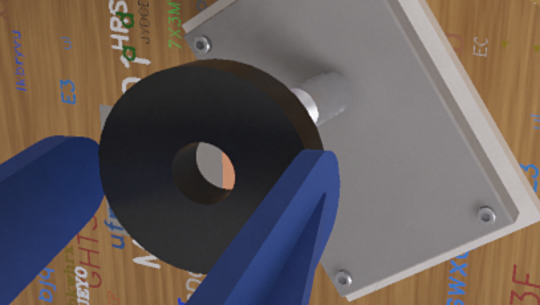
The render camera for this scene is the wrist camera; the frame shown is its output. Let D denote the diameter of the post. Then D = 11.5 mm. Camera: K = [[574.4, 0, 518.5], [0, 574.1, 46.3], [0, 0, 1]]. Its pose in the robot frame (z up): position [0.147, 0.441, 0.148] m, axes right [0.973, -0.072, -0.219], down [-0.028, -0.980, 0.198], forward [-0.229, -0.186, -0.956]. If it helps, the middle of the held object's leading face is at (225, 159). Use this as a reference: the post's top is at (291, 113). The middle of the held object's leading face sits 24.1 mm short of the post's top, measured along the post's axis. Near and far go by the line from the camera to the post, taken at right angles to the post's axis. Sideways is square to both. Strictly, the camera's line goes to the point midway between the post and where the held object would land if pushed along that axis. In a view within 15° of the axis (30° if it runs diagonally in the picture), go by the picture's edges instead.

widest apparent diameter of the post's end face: 32 px
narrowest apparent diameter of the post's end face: 26 px
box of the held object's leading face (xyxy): [127, 59, 325, 255]
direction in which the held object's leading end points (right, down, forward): [0.07, -0.16, 0.98]
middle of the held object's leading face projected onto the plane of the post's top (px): (297, 120)
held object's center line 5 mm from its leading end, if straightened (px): (207, 170)
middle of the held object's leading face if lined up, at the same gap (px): (218, 151)
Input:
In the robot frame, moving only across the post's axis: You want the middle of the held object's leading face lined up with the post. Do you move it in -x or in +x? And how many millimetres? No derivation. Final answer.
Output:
-x, 1 mm
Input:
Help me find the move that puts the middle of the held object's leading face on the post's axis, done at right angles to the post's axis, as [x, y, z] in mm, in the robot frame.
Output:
[-1.4, 1.8, 0.0]
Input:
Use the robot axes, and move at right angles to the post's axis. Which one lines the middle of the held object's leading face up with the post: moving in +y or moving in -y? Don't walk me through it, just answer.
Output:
+y
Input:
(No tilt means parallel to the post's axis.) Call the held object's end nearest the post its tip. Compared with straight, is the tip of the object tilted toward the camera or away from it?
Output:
The tip is tilted 9° away from the camera.
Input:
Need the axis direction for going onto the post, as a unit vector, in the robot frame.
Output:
[0.00, 0.00, -1.00]
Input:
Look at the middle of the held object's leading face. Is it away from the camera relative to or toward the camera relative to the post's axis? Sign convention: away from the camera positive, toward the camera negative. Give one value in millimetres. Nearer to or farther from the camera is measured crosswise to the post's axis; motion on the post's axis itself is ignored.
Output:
-1
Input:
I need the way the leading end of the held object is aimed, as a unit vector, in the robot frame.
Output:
[-0.15, -0.03, -0.99]
